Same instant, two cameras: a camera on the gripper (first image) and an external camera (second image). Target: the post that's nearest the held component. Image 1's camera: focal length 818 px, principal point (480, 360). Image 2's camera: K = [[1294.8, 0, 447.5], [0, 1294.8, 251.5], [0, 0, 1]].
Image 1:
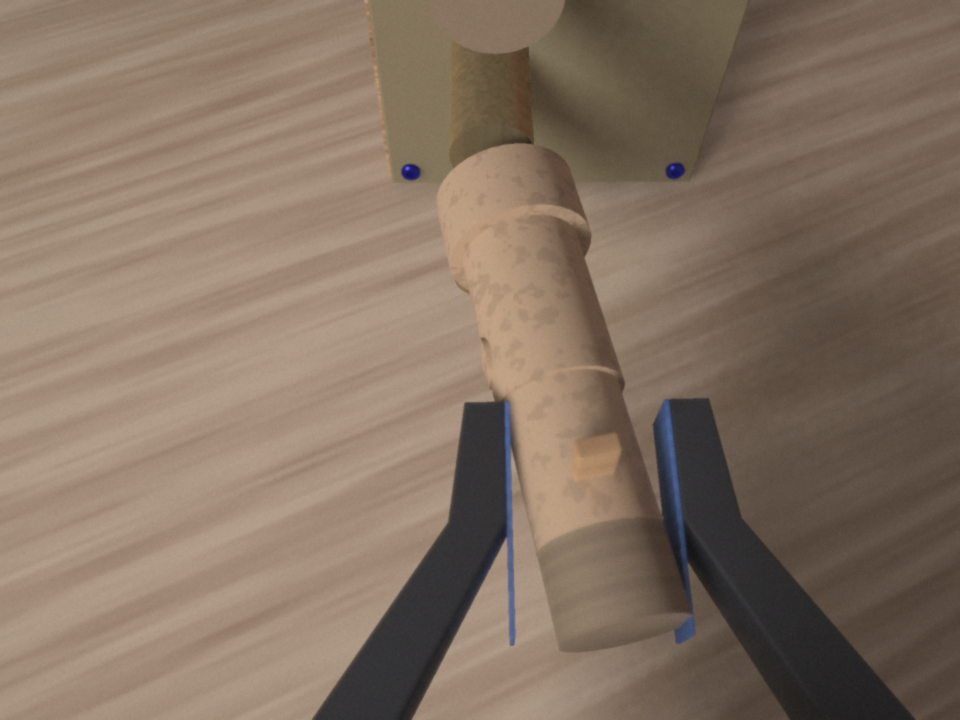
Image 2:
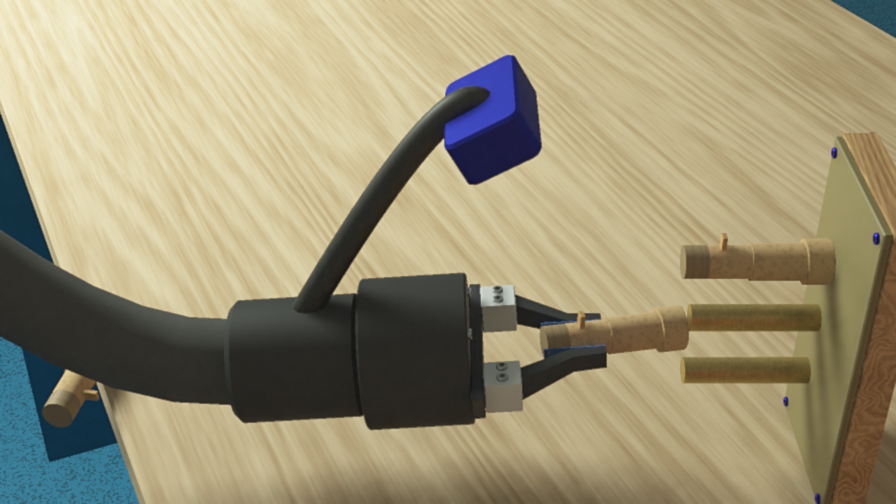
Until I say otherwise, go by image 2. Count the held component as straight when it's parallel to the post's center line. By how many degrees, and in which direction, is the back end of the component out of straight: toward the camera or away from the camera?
9°, toward the camera
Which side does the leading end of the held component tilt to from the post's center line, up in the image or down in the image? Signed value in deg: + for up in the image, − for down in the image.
6
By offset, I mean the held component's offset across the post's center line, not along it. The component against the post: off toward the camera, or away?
away
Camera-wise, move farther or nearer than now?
Nearer
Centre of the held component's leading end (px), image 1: (504, 193)
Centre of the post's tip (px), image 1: (491, 155)
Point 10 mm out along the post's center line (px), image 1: (492, 205)
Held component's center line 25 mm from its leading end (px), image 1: (540, 324)
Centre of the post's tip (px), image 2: (689, 317)
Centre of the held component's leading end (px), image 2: (681, 327)
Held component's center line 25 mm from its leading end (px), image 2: (631, 333)
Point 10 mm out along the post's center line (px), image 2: (668, 317)
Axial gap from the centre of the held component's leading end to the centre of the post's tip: 3.8 mm
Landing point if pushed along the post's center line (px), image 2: (689, 327)
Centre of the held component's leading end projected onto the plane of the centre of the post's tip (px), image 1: (503, 175)
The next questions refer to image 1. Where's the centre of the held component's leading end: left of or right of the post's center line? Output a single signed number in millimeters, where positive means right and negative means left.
1.8
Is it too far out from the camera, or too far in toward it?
Too far out from the camera, 4.5 mm.
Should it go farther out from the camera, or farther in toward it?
Farther in toward the camera, 4.5 mm.
